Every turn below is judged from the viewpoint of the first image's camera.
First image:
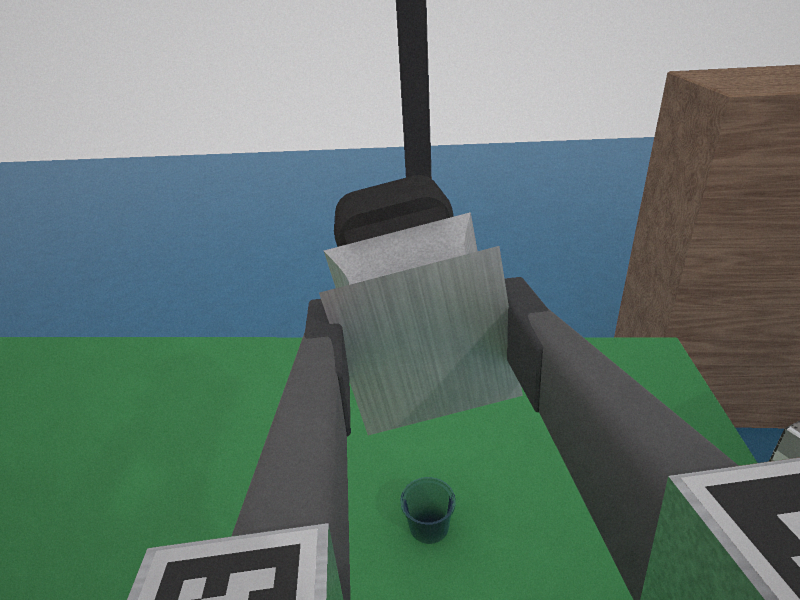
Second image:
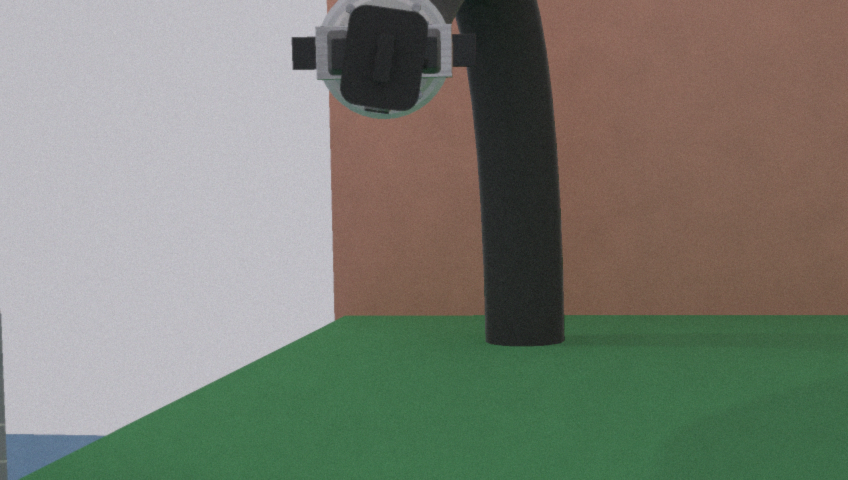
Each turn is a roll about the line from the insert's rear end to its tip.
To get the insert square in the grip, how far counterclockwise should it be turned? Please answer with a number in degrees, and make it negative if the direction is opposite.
-9
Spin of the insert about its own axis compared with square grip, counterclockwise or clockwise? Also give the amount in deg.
counterclockwise, 9°
